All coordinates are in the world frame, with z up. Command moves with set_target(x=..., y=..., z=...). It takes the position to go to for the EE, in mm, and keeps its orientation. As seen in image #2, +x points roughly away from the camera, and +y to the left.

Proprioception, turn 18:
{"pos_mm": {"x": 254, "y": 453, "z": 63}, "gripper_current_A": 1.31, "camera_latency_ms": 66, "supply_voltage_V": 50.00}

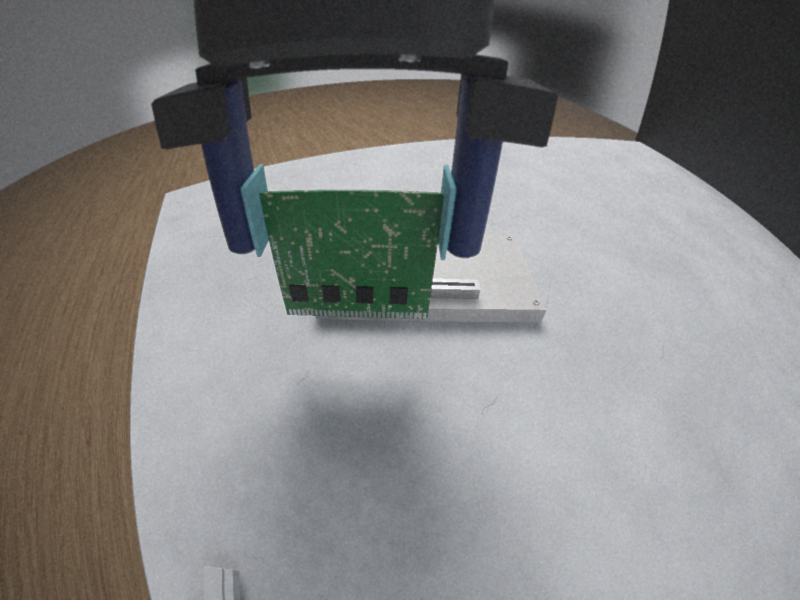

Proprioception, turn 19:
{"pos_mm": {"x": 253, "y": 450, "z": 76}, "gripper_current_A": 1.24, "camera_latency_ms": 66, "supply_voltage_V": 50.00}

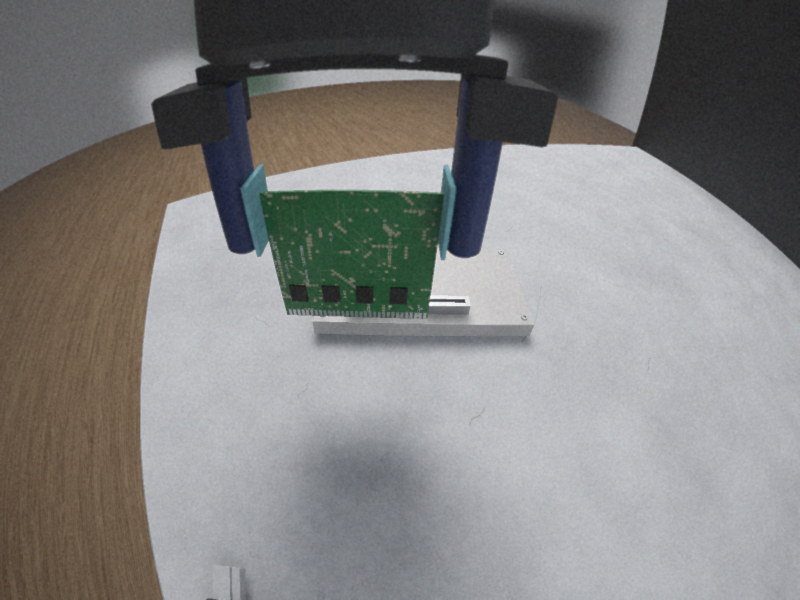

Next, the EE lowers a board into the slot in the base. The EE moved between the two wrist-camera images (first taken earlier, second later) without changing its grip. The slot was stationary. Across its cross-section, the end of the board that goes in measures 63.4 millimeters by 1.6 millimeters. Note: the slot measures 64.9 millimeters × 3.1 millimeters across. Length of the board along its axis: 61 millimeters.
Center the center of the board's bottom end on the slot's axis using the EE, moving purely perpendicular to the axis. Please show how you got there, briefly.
Now at {"x": 253, "y": 450, "z": 76}
Move by {"x": 37, "y": -20, "z": 0}
x: 253 + 37 = 290
y: 450 - 20 = 430
z: 76 + 0 = 76
So: set_target(x=290, y=430, z=76)

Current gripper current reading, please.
1.24 A

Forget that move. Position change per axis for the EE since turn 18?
{"x": -1, "y": -3, "z": 13}
